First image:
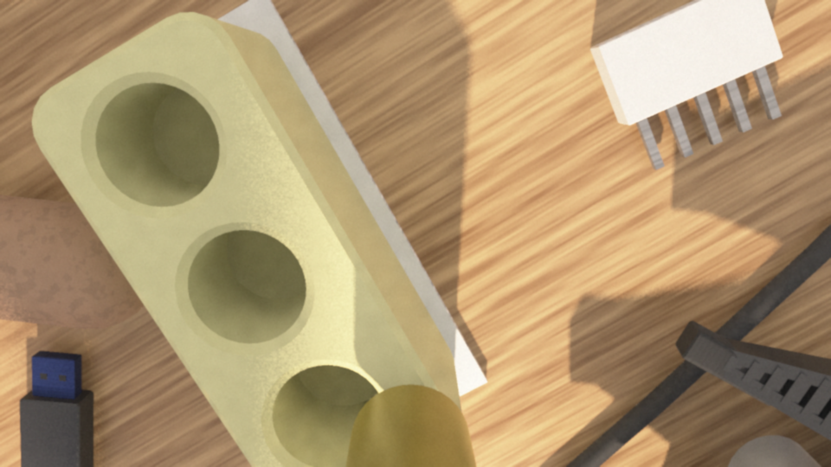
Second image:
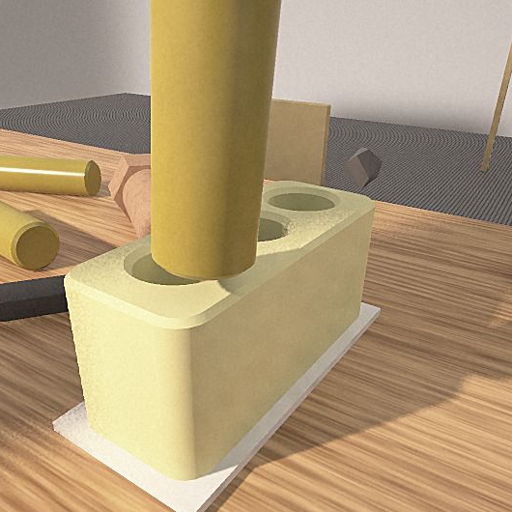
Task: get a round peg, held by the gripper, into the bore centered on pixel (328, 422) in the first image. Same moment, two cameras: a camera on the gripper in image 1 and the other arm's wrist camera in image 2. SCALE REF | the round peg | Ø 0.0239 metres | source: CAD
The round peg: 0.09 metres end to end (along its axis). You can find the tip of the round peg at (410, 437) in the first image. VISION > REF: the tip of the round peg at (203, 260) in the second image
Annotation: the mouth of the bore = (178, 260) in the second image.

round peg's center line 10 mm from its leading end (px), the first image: (410, 460)
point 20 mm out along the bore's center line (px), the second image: (174, 186)
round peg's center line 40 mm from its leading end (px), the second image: (212, 73)
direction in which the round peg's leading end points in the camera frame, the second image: [-0.08, 0.88, 0.46]
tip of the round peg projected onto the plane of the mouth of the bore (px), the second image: (204, 288)
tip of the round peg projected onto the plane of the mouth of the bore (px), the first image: (410, 420)
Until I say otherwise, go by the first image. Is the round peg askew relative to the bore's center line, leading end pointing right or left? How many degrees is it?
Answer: 0 degrees
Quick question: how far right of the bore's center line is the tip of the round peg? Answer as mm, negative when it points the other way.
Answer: +17.4
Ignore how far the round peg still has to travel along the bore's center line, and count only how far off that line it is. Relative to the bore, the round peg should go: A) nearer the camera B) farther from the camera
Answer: B
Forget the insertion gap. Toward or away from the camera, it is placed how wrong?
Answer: Too much toward the camera
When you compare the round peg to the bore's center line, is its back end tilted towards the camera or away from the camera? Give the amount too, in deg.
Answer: towards, 4 degrees
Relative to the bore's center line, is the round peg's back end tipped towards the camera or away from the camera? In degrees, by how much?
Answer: towards, 4 degrees
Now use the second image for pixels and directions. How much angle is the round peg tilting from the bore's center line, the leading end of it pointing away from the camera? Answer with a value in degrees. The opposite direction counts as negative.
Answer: -1
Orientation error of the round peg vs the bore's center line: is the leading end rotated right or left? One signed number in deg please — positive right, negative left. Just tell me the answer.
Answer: -4
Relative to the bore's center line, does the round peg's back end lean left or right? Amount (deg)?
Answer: right, 4 degrees
